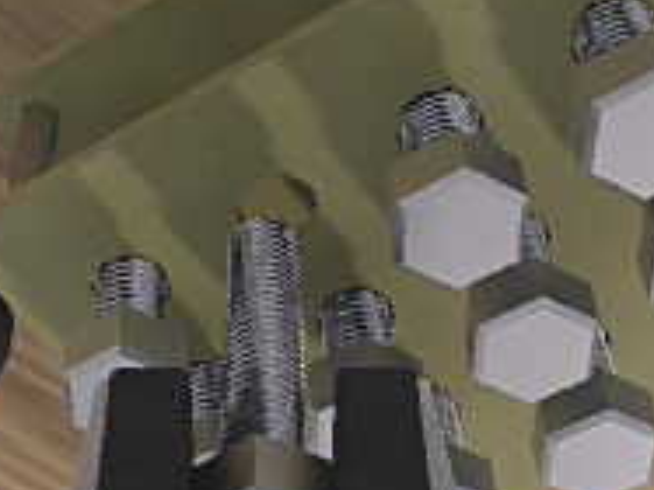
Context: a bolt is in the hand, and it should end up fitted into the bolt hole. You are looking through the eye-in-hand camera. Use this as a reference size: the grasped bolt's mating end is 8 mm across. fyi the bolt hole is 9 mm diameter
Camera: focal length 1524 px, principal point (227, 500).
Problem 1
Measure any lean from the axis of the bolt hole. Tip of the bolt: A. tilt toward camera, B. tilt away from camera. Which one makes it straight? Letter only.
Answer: A
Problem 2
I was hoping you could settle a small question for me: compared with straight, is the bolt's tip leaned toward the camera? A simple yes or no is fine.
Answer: No
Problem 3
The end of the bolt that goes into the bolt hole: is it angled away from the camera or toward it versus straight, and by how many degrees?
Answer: Away from the camera, 3°
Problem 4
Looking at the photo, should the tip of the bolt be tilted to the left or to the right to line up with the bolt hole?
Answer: To the left.
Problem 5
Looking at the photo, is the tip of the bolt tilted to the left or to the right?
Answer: To the right.
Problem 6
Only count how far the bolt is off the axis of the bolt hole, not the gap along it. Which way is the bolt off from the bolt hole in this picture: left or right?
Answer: left
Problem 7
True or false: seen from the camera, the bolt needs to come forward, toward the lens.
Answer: True
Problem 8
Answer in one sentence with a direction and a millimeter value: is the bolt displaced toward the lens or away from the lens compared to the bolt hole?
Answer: It is displaced 3 mm away from the lens.
